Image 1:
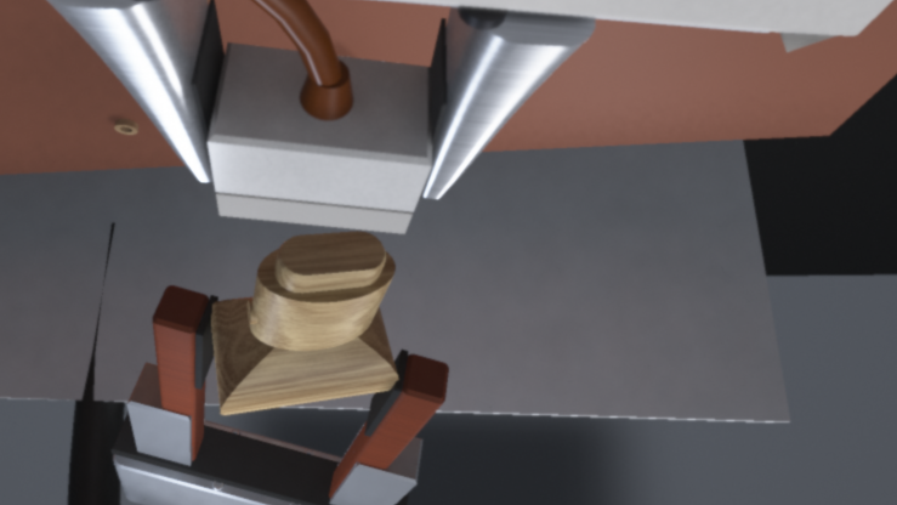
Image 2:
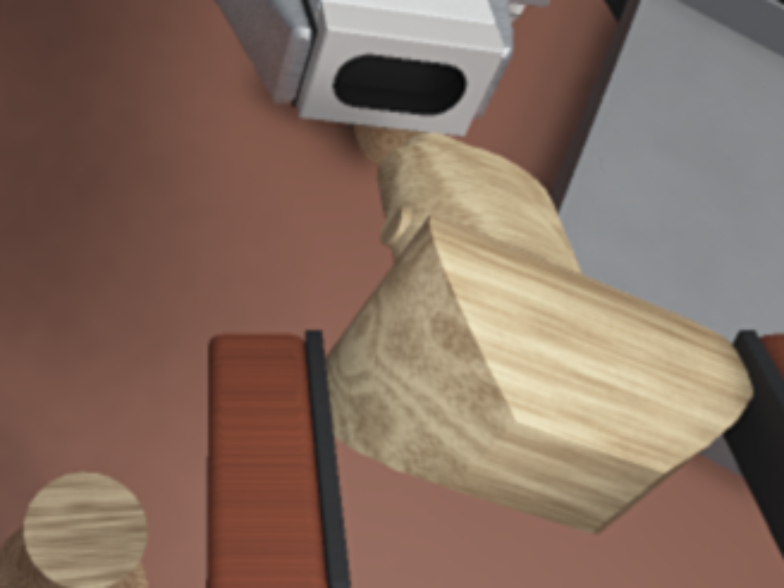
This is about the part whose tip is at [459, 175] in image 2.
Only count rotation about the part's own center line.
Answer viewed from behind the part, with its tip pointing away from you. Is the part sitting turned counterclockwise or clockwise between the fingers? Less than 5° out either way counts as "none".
clockwise
